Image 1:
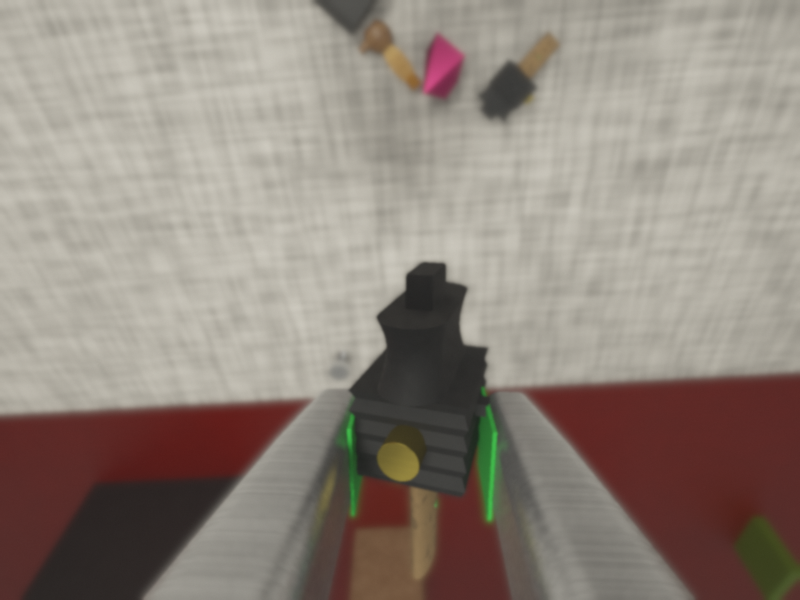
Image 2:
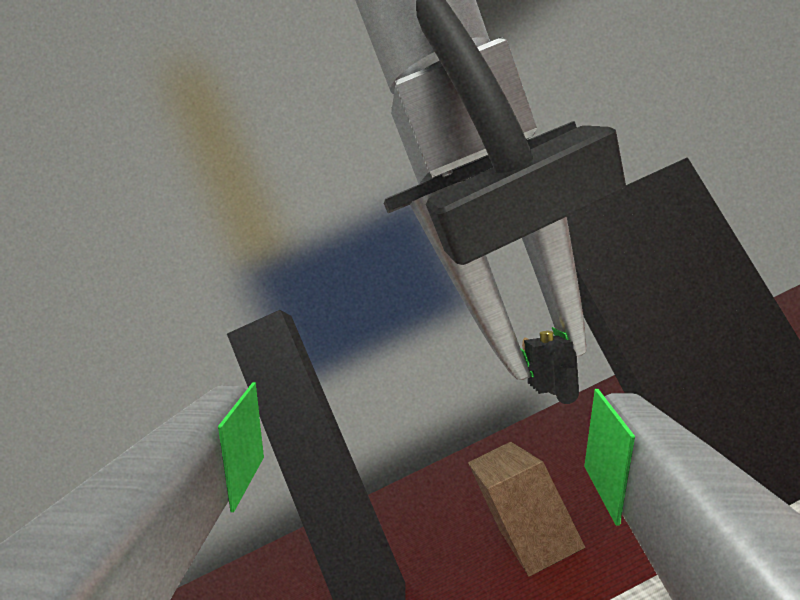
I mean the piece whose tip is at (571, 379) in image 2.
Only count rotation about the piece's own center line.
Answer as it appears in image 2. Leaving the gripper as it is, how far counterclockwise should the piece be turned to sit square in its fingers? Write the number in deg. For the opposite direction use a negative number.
15.1
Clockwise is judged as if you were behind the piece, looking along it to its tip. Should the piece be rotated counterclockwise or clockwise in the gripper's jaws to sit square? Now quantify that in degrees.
clockwise, 15.1 degrees
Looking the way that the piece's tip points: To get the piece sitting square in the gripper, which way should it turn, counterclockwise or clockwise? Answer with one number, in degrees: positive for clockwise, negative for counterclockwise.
15.1
